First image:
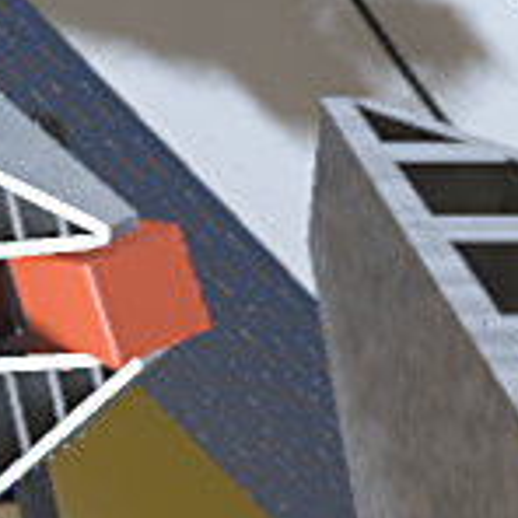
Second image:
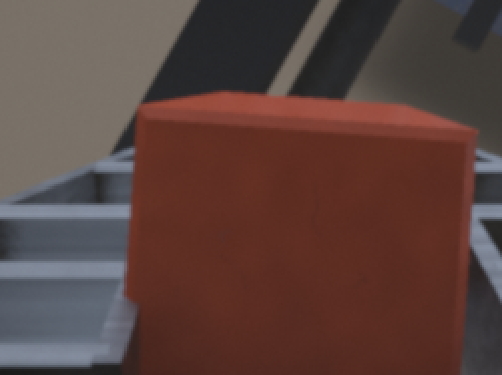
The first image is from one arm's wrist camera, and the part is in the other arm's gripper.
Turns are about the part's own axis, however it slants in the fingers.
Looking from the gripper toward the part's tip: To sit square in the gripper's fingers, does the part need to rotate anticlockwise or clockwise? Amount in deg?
anticlockwise, 4 degrees
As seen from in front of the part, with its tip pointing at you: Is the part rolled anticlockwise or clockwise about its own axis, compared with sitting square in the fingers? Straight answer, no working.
anticlockwise
